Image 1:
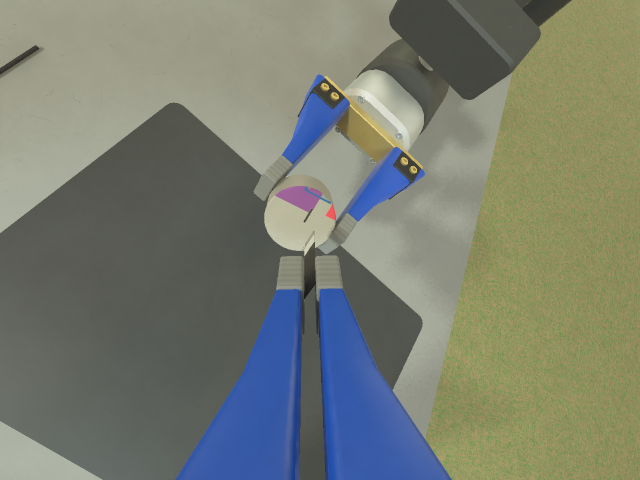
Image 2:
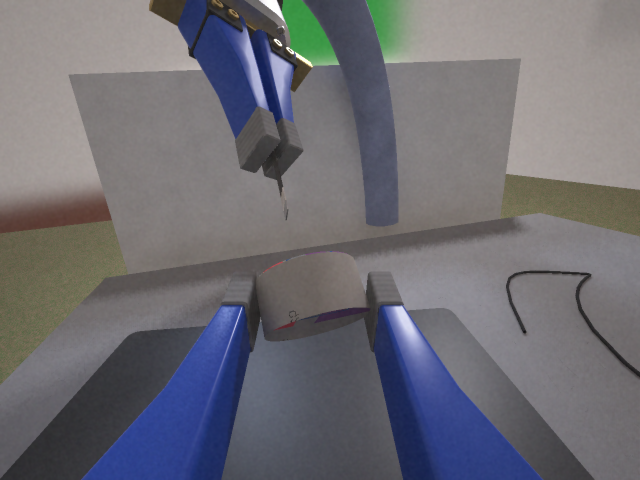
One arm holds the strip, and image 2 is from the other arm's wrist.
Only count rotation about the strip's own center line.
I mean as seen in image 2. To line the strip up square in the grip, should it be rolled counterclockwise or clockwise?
clockwise

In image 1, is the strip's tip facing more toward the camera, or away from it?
away

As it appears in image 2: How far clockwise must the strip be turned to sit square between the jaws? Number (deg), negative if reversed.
30
